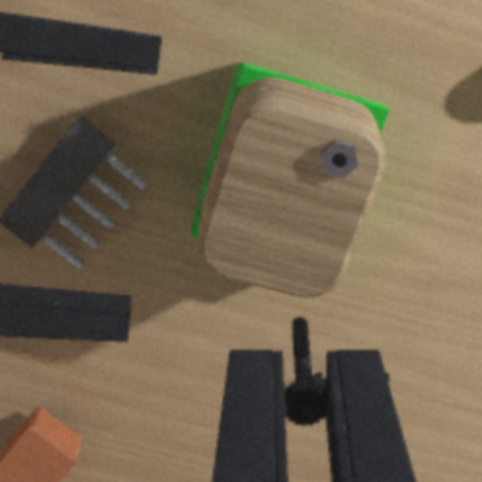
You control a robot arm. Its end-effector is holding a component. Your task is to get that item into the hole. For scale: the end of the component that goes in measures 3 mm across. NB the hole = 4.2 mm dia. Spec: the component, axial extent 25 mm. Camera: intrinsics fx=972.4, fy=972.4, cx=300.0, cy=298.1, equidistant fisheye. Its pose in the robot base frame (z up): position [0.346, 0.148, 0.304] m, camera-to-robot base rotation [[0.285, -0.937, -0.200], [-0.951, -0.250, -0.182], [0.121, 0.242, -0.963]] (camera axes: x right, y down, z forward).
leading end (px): (299, 323)
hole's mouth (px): (339, 160)
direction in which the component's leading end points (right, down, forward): [-0.04, -0.49, 0.87]
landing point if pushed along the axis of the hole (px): (287, 143)
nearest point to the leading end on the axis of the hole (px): (376, 345)
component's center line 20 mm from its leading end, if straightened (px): (304, 389)
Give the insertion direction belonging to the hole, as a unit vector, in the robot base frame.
[0.28, 0.00, -0.96]
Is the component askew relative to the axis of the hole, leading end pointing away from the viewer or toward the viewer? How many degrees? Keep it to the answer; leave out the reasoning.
0°
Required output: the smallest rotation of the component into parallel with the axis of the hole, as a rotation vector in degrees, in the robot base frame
[0, 0, 0]
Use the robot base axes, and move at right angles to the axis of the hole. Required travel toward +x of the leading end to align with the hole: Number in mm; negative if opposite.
-0.4
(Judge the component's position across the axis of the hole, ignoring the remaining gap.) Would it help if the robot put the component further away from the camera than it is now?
Yes
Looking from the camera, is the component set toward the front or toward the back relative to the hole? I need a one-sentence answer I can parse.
It is set toward the front.
